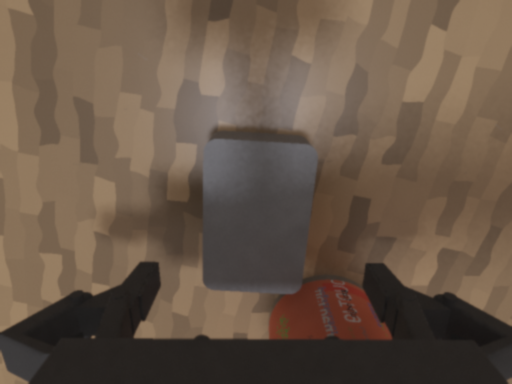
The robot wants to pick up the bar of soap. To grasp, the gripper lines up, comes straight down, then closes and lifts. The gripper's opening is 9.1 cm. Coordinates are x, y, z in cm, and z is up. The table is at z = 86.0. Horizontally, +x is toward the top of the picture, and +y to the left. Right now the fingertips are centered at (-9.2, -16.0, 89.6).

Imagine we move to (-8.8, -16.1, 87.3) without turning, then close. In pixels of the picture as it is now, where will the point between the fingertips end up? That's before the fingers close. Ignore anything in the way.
(262, 240)

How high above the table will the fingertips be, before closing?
1.3 cm

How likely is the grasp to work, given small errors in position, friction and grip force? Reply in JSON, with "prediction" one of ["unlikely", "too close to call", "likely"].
{"prediction": "likely"}
